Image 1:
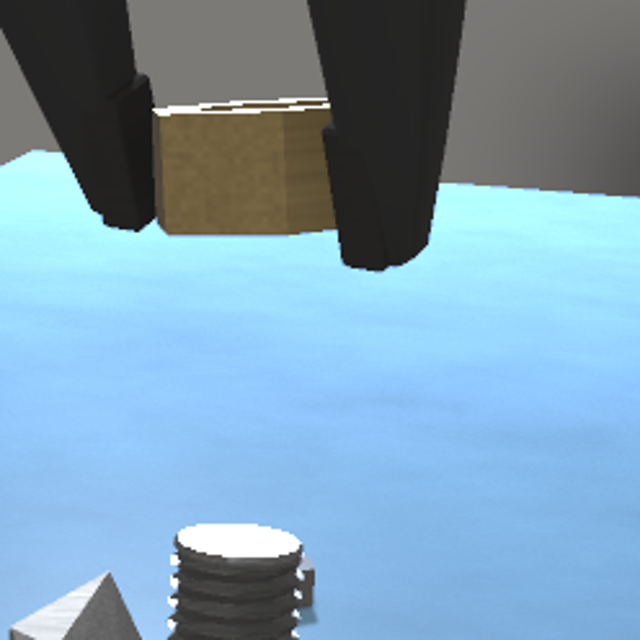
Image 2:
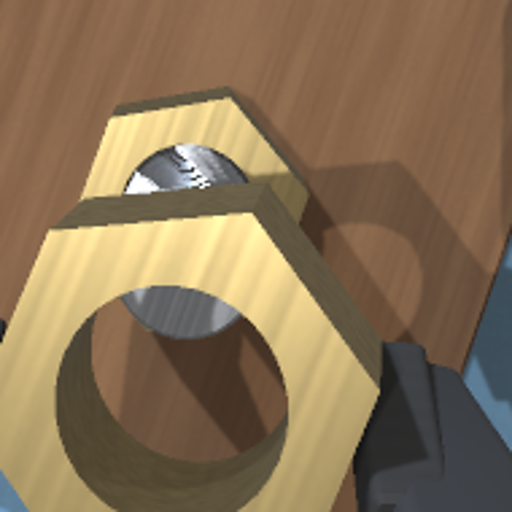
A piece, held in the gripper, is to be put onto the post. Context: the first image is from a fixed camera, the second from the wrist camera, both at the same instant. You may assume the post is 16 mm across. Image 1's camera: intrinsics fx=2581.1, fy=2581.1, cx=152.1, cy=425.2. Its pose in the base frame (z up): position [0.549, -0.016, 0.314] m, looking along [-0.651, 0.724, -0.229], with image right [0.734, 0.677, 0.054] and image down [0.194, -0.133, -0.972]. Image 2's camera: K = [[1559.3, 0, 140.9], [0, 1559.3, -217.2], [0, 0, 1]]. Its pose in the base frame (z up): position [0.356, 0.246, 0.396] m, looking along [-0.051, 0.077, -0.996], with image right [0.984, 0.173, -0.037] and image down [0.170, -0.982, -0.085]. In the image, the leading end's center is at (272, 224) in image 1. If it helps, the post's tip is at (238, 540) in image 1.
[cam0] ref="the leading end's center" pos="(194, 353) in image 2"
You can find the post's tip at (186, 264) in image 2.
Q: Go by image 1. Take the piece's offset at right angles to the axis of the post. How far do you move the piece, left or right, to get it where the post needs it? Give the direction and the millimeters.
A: 1.5 mm left
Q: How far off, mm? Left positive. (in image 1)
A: -1.5 mm
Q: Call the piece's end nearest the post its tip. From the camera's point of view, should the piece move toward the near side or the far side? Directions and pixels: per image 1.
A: Toward the near side.
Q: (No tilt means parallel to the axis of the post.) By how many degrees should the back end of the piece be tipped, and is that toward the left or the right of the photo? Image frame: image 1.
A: 6°, toward the right.
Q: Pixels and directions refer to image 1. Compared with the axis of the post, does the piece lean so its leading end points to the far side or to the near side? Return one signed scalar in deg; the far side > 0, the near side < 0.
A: -3
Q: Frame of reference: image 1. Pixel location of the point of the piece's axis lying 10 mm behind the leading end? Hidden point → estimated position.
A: (268, 137)
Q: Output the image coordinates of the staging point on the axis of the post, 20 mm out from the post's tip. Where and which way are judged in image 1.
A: (249, 374)
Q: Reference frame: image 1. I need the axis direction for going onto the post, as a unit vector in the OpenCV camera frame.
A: [-0.05, 0.97, 0.23]
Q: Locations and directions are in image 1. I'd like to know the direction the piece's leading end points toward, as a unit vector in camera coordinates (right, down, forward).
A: [0.05, 0.99, 0.16]
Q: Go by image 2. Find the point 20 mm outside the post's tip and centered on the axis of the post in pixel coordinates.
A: (184, 314)
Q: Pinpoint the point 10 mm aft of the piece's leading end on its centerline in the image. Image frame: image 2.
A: (177, 390)
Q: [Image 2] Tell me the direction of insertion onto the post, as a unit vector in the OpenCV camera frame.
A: [0.04, 0.08, 1.00]
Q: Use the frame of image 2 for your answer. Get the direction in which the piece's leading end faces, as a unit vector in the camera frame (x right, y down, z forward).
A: [0.16, 0.08, 0.98]
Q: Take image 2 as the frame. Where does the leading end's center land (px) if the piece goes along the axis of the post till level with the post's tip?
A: (195, 251)
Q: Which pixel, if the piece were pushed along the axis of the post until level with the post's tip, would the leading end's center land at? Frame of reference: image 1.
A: (251, 539)
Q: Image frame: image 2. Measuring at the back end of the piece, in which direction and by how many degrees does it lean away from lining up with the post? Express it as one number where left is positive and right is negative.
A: +7°
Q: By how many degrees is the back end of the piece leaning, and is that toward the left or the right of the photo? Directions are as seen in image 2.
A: 7°, toward the left.
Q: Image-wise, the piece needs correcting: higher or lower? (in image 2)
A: Lower
